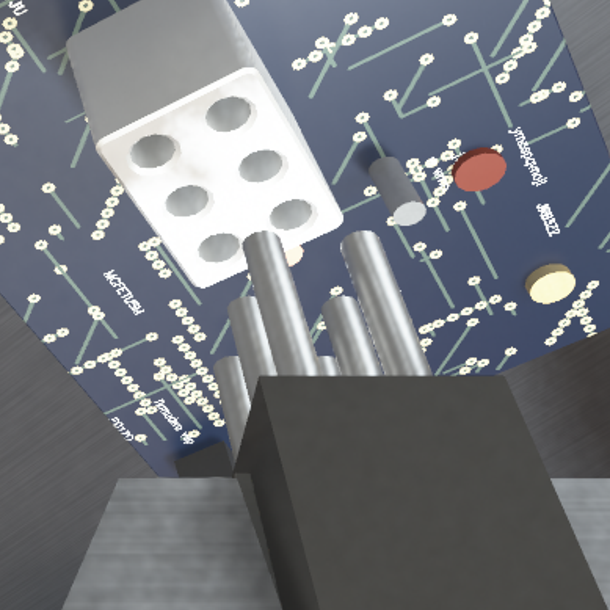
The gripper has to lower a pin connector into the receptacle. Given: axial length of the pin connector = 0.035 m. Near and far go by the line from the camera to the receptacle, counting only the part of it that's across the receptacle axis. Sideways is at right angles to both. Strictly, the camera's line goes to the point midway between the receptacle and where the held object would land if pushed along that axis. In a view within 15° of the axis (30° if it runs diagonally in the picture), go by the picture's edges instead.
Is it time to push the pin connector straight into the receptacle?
Not yet. Tilt the pin connector's tail end 4.8° right, pivoting on its leading end. Roll it 31.7° counterclockwise, as seen from its tail end. Move the pin connector 1.5 mm left and 3.1 mm to the far side. Then guide it straight in.

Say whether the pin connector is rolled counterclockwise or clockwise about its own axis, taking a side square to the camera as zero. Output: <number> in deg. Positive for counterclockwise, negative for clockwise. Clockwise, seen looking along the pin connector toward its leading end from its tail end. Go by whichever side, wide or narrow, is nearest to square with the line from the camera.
-20.8

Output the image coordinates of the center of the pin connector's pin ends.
(292, 308)

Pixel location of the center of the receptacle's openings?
(224, 187)

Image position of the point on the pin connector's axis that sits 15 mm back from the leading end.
(339, 464)

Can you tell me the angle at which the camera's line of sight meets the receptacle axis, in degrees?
46.0

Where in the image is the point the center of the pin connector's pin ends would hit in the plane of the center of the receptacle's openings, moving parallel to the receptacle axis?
(230, 160)
